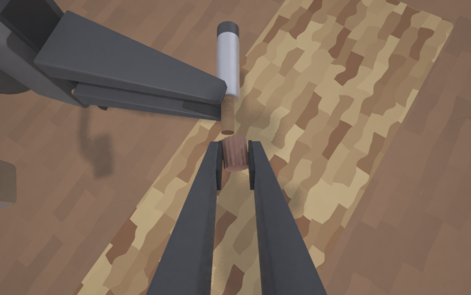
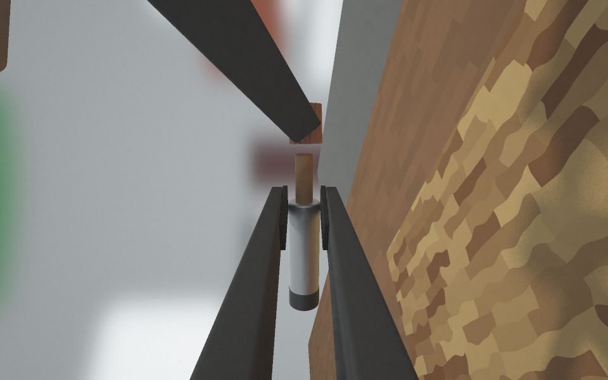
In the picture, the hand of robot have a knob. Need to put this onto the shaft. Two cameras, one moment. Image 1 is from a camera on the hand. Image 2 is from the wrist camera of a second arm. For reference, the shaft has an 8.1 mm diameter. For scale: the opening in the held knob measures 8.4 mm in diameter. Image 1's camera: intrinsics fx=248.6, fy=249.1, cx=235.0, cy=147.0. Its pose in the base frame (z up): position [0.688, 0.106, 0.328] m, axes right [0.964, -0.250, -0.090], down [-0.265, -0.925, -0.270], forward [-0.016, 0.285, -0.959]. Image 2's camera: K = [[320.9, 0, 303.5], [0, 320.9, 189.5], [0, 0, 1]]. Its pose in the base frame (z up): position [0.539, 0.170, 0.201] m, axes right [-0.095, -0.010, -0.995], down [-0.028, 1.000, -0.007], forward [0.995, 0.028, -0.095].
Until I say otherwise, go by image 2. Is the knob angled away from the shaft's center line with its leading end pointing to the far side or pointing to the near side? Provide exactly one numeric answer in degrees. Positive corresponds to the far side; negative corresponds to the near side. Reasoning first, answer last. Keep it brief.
If it were straight, the knob would be seen about 82° from end-on
It's seen about 89° from end-on
Its back end leans 89 - 82 = 7° to the far side, so its leading end points to the near side
Answer: -7
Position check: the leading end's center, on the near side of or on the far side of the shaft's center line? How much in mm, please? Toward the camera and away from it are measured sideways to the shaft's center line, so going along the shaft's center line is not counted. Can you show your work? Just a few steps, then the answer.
Image 2: leading end at [305, 143], shaft at [304, 154]
Image 1: leading end at [233, 140], shaft at [227, 132]
Let g be the gap along the axis, d the offset away from image 2's camera, and s the offset to the right in image 2
s ≈ 0.8 mm
In image 2 it looks 5.0 mm out along the axis: 0.99 g + 0.16 d = 5.0
In image 1 it looks 3.5 mm across the axis (right is positive): 1.0 d + 0.03 s = 3.5
Solving: g = 4.5 mm, d = 3.5 mm
Answer: 3.5 mm to the far side
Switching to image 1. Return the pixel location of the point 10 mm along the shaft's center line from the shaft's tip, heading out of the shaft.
[227, 148]
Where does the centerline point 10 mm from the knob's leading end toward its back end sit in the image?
[235, 155]
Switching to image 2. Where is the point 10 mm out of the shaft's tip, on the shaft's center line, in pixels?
[304, 132]
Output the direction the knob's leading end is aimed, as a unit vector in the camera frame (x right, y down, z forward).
[0.02, 0.99, 0.16]
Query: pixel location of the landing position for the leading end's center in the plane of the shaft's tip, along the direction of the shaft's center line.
[305, 153]
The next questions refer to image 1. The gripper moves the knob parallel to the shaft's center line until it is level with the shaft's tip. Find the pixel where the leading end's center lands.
[233, 133]
